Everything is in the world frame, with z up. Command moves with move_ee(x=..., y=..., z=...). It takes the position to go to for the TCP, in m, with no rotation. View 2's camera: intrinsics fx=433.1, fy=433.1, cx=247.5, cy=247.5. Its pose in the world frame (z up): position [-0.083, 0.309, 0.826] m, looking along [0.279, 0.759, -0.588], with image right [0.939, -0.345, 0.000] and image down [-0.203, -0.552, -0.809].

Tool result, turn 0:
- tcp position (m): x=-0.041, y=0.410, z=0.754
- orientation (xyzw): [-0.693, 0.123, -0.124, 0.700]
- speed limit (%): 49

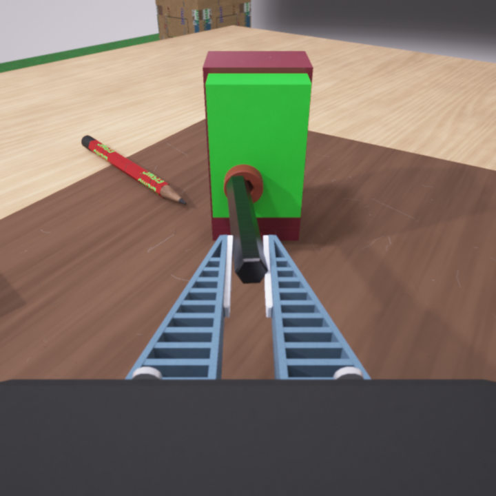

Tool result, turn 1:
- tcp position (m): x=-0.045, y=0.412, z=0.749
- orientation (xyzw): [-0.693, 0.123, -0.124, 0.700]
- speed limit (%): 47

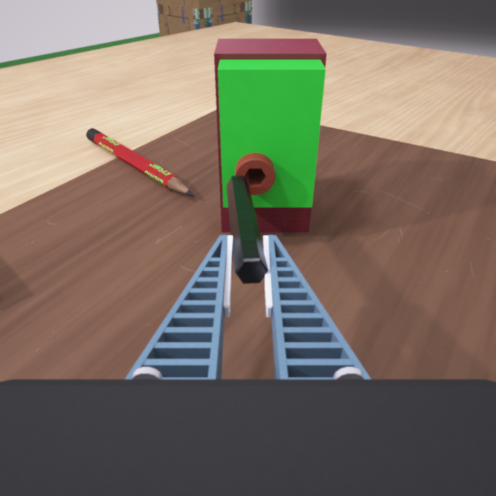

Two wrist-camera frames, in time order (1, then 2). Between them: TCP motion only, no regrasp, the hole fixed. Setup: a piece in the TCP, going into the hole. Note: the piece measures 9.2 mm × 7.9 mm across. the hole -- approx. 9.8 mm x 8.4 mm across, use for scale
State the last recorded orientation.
[-0.693, 0.123, -0.124, 0.700]
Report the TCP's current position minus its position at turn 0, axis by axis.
x=-0.004, y=0.002, z=-0.005
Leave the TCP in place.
move_ee(x=-0.045, y=0.412, z=0.749)
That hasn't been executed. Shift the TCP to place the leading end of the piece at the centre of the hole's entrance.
move_ee(x=-0.037, y=0.412, z=0.751)
